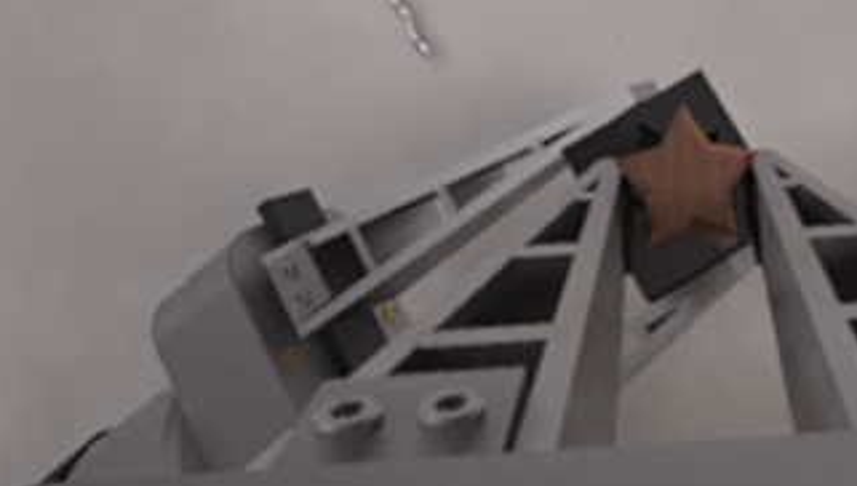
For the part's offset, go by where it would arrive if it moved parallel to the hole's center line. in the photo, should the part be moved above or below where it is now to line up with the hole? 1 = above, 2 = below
1
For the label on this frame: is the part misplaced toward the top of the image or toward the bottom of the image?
Bottom
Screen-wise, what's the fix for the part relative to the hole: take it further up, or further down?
Take it further up on the screen.
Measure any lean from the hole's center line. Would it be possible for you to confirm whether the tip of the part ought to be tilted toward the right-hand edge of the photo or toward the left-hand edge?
It ought to be tilted toward the left-hand edge.
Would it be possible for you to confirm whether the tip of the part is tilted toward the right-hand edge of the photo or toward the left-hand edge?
It is tilted toward the right-hand edge.
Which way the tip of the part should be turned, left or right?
It should be turned to the left.
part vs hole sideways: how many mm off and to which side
3 mm, right
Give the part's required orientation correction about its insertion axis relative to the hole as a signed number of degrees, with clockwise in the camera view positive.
-27°
